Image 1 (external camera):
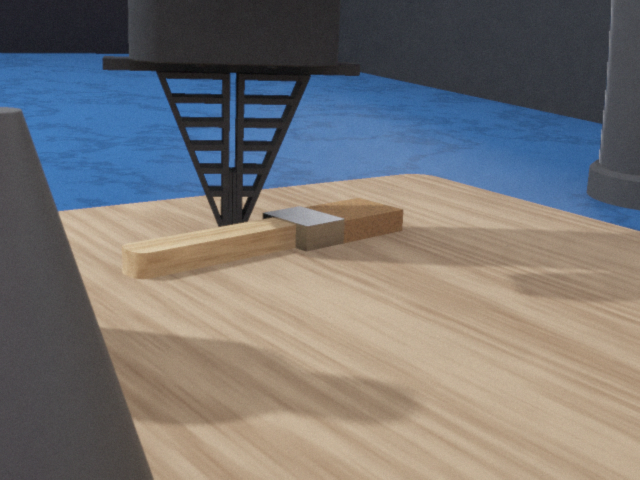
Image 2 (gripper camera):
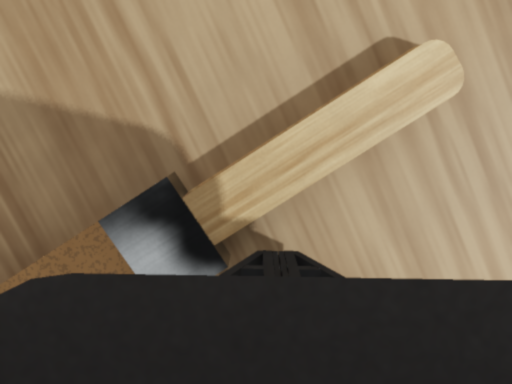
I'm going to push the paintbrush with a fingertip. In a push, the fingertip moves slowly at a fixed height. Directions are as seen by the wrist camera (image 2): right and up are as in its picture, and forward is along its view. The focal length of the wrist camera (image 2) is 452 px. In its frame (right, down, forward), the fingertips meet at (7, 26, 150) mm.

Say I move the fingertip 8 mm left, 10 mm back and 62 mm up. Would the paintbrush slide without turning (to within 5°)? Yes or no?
No
